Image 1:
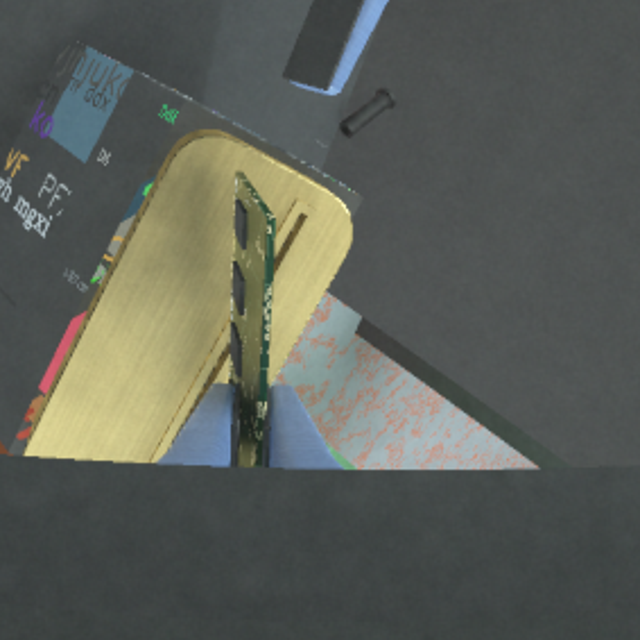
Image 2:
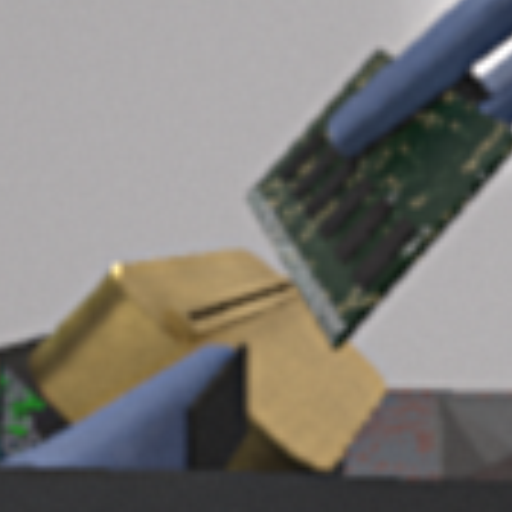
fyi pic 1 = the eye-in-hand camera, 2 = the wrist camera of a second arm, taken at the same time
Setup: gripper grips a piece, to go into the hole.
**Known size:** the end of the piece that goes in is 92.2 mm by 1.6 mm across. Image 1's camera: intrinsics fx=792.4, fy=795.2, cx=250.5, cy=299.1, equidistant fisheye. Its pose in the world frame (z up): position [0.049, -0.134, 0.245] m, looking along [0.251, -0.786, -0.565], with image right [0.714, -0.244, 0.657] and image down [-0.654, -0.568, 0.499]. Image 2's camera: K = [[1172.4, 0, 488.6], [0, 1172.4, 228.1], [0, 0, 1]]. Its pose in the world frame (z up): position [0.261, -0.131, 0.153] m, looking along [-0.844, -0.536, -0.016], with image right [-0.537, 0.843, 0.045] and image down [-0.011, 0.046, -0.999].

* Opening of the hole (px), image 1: (215, 371)
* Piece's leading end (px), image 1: (231, 360)
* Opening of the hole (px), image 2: (250, 297)
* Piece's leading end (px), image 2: (283, 261)
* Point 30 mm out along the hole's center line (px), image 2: (349, 193)
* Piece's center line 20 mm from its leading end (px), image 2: (349, 187)
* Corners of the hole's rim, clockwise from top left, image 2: (187, 313), (287, 281), (293, 287), (196, 321)
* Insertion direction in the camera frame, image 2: [-0.69, 0.72, 0.02]
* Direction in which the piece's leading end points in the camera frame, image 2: [-0.66, 0.75, -0.01]
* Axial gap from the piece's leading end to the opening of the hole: 12 mm
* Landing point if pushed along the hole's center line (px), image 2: (243, 302)
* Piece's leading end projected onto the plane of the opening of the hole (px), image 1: (227, 345)
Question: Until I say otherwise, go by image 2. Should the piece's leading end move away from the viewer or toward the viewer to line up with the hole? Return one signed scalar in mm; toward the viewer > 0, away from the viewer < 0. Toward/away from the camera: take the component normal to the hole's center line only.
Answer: -8
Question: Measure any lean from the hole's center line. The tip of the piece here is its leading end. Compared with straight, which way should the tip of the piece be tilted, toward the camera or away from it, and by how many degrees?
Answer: Away from the camera, 2°
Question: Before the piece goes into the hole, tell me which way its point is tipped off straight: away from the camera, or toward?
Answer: Toward
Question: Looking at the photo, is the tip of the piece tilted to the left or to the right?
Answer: To the right.
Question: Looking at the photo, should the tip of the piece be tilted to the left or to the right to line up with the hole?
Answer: To the left.
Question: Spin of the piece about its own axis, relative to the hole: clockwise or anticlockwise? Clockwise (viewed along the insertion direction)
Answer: Anticlockwise
